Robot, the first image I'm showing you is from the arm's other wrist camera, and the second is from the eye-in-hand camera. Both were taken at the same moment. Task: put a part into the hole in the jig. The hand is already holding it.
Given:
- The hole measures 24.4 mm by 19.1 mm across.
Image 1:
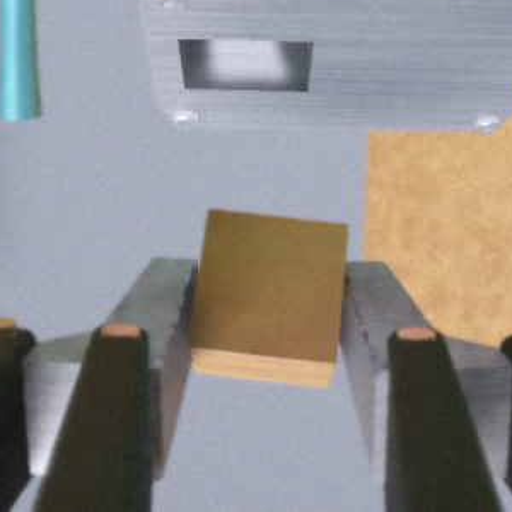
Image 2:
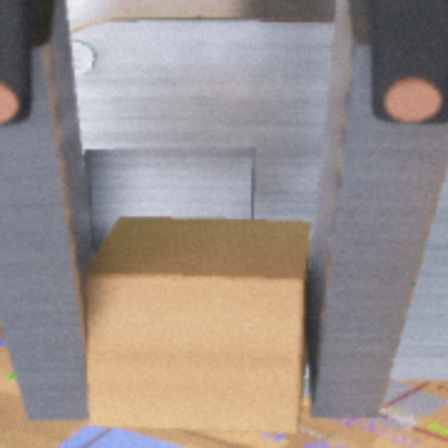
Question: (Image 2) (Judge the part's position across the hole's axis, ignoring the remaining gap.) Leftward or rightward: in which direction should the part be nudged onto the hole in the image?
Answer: Leftward
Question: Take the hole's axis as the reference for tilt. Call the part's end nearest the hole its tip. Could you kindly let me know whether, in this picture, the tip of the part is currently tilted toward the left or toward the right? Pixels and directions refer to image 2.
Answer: The tip is tilted toward the right.
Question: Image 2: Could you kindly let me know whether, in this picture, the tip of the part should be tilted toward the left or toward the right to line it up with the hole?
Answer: The tip should be tilted toward the left.
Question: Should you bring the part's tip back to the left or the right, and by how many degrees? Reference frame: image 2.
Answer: The left, 6°
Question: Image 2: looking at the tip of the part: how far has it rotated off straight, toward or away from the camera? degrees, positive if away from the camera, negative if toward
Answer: +2°
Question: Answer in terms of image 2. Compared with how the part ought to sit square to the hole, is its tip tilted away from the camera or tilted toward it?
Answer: Away from the camera
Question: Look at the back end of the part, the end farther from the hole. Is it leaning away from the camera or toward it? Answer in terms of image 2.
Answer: Toward it
